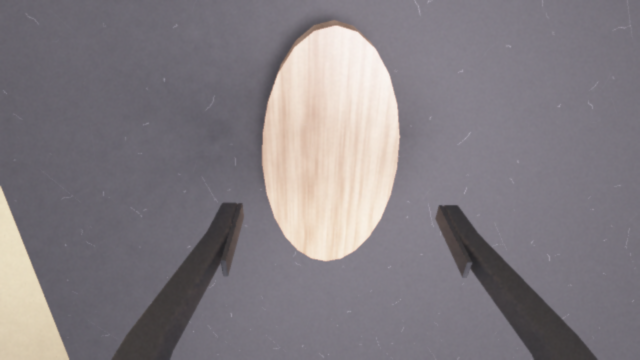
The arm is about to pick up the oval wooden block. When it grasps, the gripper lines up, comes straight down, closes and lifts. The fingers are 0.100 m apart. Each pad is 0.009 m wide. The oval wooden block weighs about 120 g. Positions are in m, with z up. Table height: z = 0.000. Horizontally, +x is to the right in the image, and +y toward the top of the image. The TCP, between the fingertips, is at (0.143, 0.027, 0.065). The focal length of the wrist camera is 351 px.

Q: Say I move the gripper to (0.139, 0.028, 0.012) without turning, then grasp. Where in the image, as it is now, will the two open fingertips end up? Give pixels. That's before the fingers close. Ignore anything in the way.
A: (251, 158) and (406, 160)

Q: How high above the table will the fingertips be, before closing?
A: 0.012 m

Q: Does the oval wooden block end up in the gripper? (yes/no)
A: yes
